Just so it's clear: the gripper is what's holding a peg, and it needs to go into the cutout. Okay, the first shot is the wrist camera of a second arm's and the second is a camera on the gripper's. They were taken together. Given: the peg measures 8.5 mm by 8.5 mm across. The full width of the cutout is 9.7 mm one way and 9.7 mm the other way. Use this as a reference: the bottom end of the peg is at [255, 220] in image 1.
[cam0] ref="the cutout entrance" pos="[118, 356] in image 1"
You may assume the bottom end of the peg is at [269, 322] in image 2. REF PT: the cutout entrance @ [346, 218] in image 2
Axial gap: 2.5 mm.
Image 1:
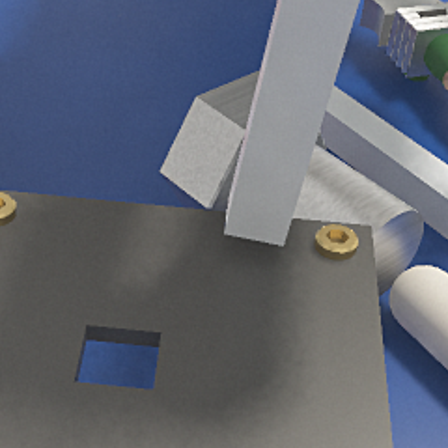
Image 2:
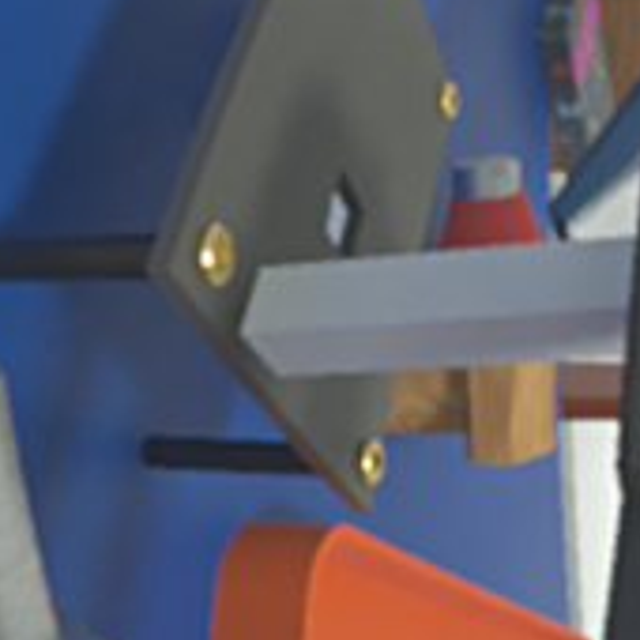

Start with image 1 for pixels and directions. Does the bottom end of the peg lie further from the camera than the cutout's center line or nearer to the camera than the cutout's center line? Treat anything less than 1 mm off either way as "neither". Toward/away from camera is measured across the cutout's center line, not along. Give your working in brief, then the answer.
Image 1: tip at [255, 220], cutout at [118, 356]
Image 2: tip at [269, 322], cutout at [346, 218]
Let g be the gap along the axis, d the offset away from image 1's camera, and s the offset to the right in image 1
s ≈ 16.6 mm
In image 1 it looks 19.5 mm out along the axis: 0.68 g + 0.73 d - 0.07 s = 19.5
In image 2 it looks -9.1 mm out along the axis: 0.92 g - 0.24 d - 0.32 s = -9.1
Solving: g = 2.6 mm, d = 25.9 mm
Answer: further
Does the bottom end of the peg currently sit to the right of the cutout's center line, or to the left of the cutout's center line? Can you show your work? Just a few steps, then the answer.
Tip at [255, 220], cutout at [118, 356]
Gap along the axis ≈ 2.5 mm
Pushed straight in, it lands at [253, 234]
Its miss has a component of 123.2 px to the right
Scale that way ≈ 7.44 px/mm
Offset = 123.2 / 7.44 = 16.6 mm
Answer: right
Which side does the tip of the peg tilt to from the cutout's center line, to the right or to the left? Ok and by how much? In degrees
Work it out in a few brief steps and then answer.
Tip at [255, 220]
30 mm back along its center line: [307, 33]
If it were straight, that would be at [282, 29]
The difference has a component of 25.4 px to the right
At about 8.28 px/mm, that's 25.4 / 8.28 = 3.1 mm
Its tail end leans asin(3.1 / 30) = 6° that way, so its tip points to the left
Answer: left, 6 deg
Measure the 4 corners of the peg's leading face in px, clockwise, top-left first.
[229, 196], [286, 208], [283, 246], [223, 233]
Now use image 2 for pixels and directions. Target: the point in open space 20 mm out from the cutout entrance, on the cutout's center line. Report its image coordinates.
[487, 214]
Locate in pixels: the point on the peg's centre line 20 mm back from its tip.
[431, 311]
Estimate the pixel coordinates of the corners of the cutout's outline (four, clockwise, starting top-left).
[342, 167], [364, 211], [350, 269], [325, 226]
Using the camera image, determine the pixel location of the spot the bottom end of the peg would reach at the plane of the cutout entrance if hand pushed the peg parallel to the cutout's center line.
[249, 322]
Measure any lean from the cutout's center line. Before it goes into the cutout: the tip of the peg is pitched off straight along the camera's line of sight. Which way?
Away from the lens
